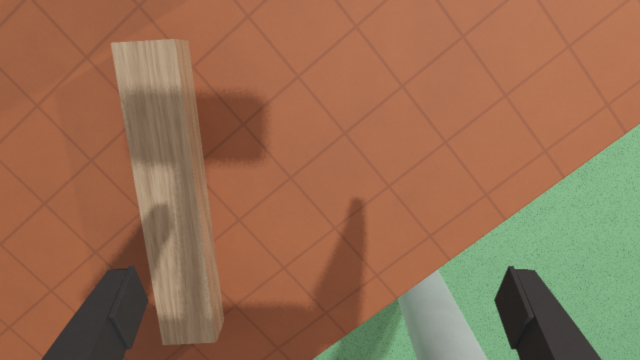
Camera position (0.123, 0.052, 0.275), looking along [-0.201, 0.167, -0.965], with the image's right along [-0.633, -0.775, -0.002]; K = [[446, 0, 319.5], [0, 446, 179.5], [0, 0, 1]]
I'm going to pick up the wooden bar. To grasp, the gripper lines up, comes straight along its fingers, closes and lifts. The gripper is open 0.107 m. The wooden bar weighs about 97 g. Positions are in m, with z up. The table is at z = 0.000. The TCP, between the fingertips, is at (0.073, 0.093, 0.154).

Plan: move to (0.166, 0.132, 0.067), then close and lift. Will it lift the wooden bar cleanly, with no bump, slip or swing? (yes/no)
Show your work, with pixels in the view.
Open fingertips: (11, 98) and (243, 98)
Their height above the table: 0.067 m
Way in: clear.
Between the pads: nothing. They close 0.043 m short of it.
Answer: no

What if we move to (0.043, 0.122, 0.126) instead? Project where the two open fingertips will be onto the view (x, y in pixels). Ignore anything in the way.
(172, 345) and (452, 345)

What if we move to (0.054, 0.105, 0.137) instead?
(176, 316) and (483, 316)

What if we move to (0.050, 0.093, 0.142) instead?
(204, 313) and (524, 313)

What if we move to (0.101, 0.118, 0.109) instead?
(90, 213) and (362, 213)

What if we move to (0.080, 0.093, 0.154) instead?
(124, 264) and (486, 265)

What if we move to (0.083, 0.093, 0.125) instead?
(153, 223) and (452, 223)

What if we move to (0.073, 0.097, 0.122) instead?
(168, 246) and (457, 246)
